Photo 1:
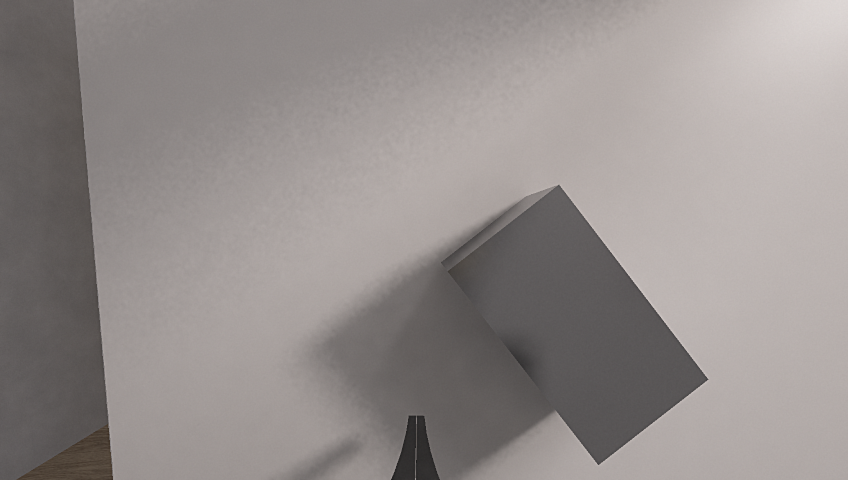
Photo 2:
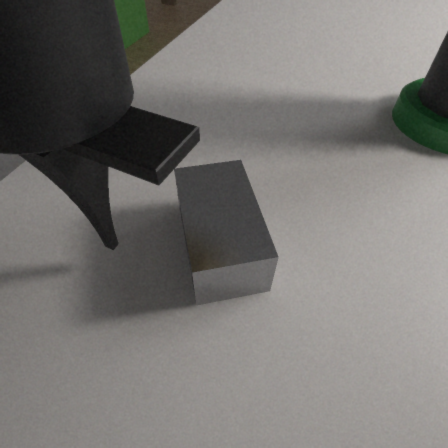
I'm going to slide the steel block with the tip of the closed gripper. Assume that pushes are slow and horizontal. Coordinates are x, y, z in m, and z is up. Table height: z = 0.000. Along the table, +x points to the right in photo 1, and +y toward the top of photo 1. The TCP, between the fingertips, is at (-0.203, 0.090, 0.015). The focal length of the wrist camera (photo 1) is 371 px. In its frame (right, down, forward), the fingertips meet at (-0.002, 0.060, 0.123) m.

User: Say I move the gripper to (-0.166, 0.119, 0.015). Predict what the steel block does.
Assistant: It slides along with almost no turn.
